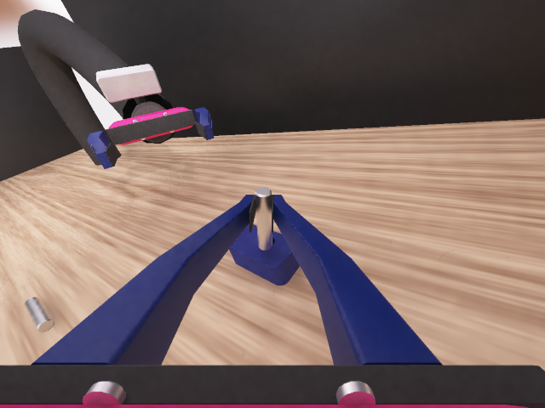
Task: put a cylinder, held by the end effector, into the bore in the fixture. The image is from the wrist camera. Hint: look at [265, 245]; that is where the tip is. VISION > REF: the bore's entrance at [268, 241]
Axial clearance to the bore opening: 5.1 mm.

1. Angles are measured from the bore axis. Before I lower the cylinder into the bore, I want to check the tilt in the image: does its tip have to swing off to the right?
Yes

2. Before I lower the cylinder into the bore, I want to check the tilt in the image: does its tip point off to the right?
No

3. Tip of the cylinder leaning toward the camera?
No

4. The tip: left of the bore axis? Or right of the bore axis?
left

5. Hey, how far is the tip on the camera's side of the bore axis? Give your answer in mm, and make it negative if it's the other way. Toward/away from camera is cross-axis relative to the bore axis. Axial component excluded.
9

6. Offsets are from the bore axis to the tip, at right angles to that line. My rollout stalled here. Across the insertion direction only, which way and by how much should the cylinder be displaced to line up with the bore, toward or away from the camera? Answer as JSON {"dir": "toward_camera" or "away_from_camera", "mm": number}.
{"dir": "away_from_camera", "mm": 9}
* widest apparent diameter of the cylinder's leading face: 11 px
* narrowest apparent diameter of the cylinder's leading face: 8 px
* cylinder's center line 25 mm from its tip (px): [264, 222]
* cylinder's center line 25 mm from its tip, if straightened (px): [256, 221]
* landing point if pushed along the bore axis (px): [266, 250]
